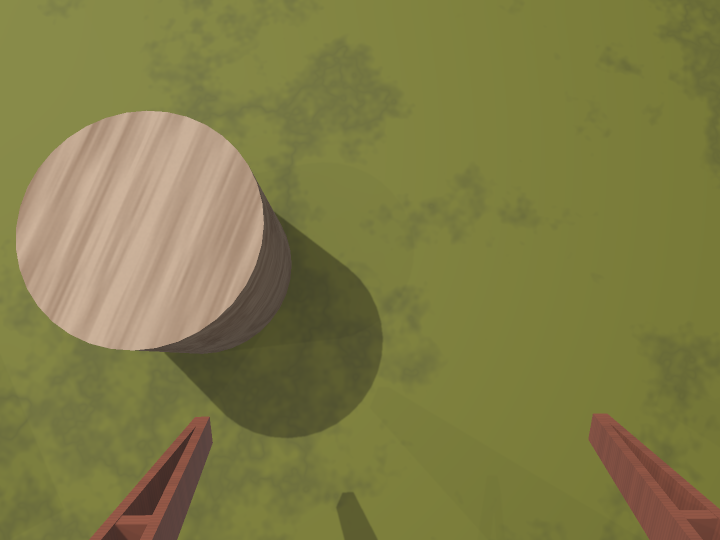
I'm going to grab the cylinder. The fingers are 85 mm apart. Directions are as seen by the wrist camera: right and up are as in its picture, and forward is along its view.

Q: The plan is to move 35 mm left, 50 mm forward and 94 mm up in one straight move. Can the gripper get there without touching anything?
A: No

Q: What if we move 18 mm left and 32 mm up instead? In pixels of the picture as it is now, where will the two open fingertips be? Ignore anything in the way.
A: [128, 284] and [508, 282]

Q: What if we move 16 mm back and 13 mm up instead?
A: [189, 386] and [629, 383]
